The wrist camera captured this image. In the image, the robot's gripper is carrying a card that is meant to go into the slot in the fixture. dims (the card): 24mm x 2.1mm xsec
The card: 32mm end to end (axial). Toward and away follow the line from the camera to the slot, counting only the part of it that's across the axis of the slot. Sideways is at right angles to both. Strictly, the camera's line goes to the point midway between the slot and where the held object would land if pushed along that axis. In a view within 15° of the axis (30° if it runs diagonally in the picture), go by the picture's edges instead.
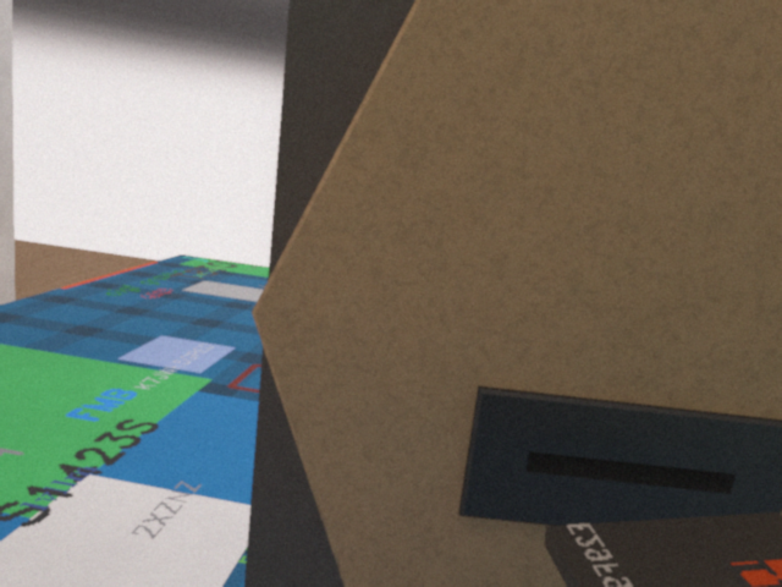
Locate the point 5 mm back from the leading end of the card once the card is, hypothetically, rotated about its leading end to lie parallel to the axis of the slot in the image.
[685, 559]

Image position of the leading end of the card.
[662, 527]

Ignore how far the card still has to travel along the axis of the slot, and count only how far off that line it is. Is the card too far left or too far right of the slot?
left

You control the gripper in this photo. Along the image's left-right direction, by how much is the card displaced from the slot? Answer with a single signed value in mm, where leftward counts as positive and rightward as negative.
+0.8 mm

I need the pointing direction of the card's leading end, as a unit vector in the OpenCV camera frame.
[-0.10, -0.23, 0.97]

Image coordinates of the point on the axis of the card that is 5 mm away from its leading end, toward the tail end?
[690, 559]

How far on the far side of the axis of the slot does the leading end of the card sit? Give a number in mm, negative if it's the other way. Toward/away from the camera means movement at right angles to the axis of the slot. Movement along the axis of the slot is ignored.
-1.1

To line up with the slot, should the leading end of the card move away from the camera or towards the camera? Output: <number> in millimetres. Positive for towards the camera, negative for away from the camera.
-1.1

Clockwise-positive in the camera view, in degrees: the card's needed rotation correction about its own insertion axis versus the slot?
7°

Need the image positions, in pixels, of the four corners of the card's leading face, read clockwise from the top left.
[544, 525], [777, 511], [774, 529], [543, 544]

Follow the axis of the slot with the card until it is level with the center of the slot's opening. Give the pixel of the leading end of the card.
[619, 470]

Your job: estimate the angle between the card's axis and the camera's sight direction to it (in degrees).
43

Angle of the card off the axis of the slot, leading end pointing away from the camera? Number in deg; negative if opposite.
-4

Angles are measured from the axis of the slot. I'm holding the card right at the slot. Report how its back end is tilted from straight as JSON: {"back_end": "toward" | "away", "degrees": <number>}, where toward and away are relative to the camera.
{"back_end": "away", "degrees": 4}

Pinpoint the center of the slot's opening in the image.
[630, 472]

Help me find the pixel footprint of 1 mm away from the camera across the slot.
7.8
